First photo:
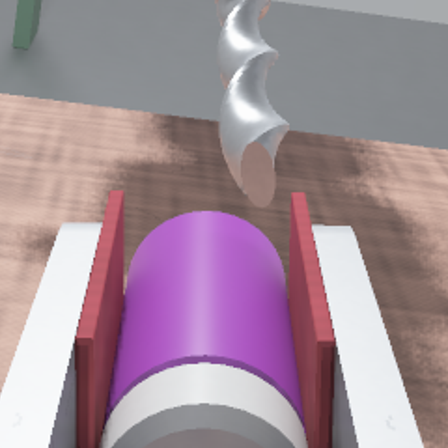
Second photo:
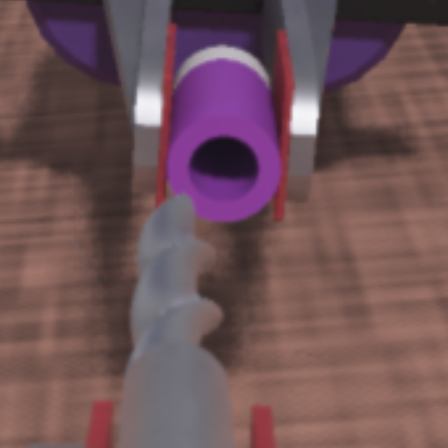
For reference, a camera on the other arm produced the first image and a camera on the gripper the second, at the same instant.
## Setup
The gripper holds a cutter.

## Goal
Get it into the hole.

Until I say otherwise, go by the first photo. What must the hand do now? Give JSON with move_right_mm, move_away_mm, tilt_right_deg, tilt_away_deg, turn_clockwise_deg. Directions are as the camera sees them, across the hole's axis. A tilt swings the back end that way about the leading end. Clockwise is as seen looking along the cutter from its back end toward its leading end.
{"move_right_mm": -6.3, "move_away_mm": 1.2, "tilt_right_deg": 0, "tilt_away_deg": 9, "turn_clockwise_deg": 0}
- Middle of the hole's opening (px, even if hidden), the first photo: (206, 285)
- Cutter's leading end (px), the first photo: (258, 174)
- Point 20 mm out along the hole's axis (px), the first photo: (207, 208)
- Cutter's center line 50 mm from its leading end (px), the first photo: (244, 21)
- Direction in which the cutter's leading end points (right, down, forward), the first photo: [0.02, 0.32, -0.95]
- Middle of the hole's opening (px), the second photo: (223, 169)
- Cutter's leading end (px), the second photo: (176, 230)
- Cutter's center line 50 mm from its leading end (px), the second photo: (176, 358)
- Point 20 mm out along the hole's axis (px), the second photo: (225, 223)
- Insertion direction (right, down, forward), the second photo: [0.01, -0.29, 0.96]
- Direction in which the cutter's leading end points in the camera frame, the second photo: [-0.01, -0.14, 0.99]
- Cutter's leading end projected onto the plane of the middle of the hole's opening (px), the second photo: (180, 155)
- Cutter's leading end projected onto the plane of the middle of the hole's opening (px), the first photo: (268, 272)
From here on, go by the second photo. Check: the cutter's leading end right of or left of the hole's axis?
Left
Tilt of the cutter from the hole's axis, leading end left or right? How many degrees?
Left, 1 degree
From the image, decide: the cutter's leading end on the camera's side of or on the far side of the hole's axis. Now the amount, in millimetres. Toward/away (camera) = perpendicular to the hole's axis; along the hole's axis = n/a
Camera's side, 1.9 mm
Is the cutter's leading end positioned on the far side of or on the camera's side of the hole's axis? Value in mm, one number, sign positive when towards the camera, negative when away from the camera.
1.9
